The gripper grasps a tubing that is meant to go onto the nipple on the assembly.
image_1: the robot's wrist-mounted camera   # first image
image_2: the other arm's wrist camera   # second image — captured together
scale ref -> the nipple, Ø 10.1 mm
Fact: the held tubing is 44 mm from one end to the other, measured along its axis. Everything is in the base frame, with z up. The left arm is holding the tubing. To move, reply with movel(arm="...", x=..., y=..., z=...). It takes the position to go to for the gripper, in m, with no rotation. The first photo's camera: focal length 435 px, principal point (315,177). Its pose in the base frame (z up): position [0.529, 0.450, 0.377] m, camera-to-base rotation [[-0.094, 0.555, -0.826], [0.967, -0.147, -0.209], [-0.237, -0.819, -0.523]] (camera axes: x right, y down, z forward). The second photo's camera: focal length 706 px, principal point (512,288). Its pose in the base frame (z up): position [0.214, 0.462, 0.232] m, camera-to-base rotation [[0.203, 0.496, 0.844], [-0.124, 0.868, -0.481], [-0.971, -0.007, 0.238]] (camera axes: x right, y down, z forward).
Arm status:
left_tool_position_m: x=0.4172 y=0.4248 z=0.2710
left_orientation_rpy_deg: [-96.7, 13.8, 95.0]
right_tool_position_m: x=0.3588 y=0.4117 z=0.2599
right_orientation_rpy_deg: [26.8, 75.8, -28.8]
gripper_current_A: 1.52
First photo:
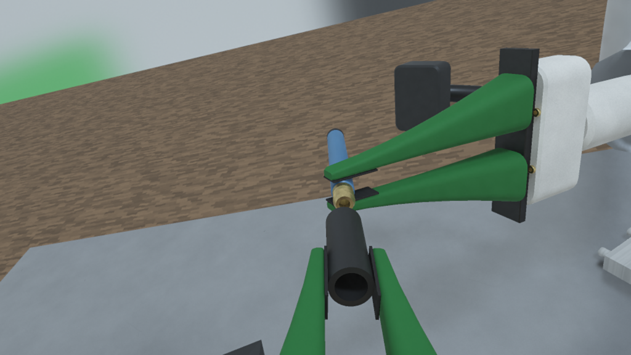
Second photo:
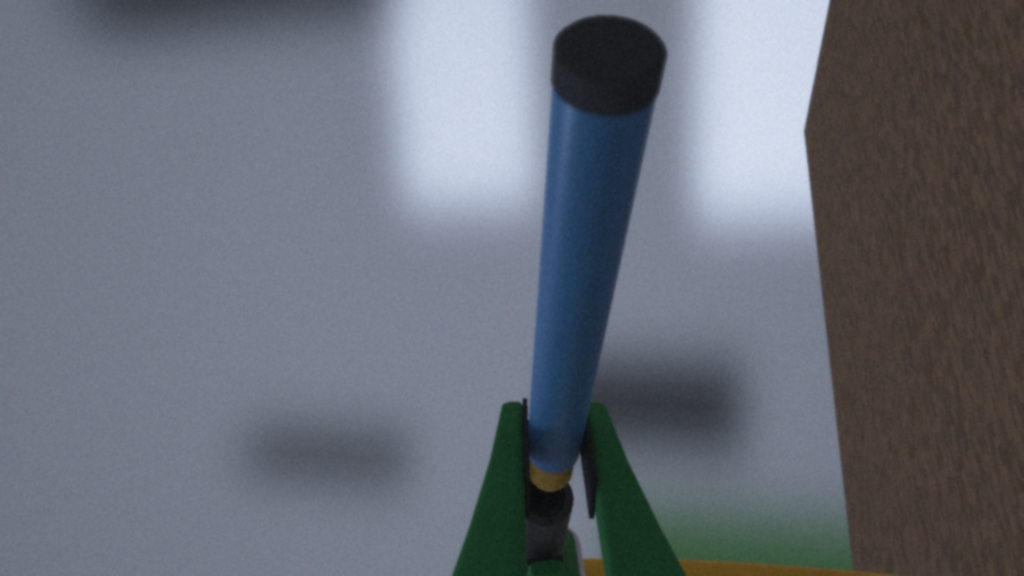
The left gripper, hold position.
movel(arm="left", x=0.4172, y=0.4248, z=0.2710)
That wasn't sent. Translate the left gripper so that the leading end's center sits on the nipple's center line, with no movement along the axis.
movel(arm="left", x=0.4171, y=0.4263, z=0.2707)
